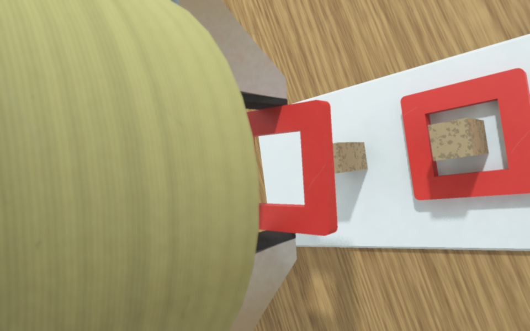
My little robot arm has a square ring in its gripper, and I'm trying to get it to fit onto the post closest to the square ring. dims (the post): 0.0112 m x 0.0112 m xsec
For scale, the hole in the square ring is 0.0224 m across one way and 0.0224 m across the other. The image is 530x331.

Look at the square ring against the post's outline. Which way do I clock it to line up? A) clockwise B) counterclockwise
B
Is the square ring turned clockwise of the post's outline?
Yes.
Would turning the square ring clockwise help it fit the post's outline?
No.
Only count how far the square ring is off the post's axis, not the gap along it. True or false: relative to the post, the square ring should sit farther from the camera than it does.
True
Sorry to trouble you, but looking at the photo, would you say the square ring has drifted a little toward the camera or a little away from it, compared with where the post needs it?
toward
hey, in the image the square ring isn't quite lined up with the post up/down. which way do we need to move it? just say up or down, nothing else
up
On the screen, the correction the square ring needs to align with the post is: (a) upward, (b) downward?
(a) upward
